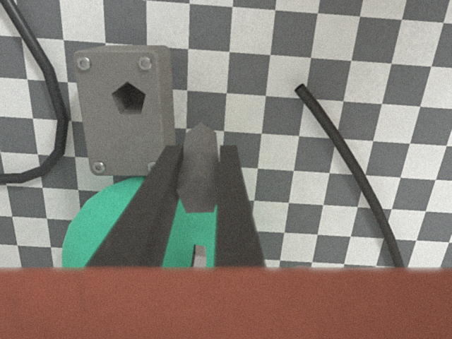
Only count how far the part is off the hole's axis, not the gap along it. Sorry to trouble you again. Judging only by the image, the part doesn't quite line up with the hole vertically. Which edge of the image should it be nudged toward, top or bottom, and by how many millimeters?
Top, 15.2 mm
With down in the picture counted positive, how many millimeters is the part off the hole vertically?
15.2 mm
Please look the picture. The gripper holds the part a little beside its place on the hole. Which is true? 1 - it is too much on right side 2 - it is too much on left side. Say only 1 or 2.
1
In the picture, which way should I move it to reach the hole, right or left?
left
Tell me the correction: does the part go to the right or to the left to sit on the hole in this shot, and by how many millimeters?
To the left, 33.9 millimeters
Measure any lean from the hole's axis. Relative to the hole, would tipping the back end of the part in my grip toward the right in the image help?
No
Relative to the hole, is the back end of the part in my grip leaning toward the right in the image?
Yes
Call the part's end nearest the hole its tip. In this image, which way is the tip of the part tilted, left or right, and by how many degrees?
Left, 3 degrees
